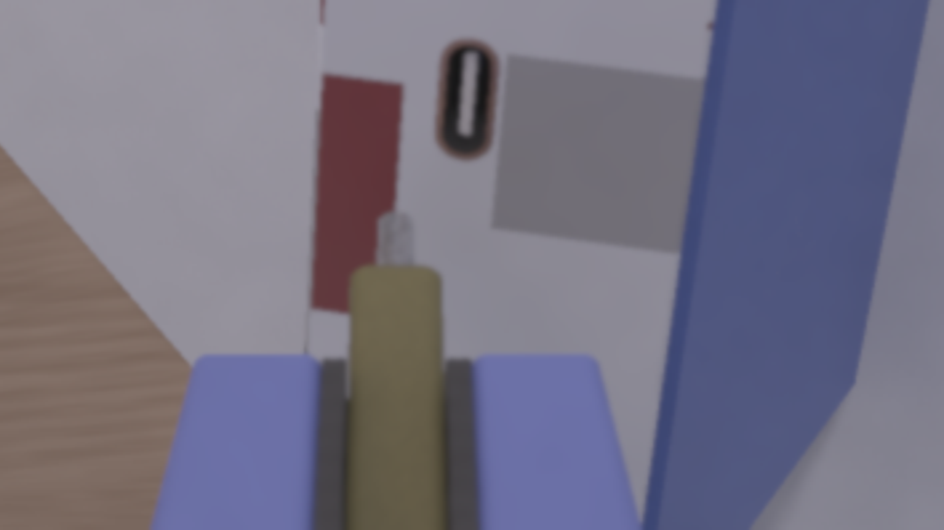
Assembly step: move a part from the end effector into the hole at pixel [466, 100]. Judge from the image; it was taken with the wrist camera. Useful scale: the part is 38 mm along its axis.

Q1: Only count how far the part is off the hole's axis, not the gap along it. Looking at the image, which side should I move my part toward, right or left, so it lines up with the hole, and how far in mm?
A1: Right, 2.4 mm
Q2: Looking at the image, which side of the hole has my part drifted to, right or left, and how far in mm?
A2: Left, 2.4 mm
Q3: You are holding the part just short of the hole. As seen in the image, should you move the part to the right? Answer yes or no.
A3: Yes
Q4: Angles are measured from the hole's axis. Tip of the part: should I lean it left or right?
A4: Right.
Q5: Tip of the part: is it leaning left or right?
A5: Left.
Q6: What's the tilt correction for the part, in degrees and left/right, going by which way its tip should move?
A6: 11° right
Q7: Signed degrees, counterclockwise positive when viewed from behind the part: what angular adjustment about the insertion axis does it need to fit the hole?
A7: -2
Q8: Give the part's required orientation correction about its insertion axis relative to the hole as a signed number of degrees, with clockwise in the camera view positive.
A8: 2°
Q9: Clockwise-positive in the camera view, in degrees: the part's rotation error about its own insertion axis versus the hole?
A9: -2°
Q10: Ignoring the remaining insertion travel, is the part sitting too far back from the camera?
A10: Yes.
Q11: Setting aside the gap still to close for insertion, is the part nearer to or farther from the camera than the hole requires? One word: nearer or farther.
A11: farther
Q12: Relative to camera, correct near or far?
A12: Near
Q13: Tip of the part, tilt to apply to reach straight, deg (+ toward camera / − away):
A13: -10°
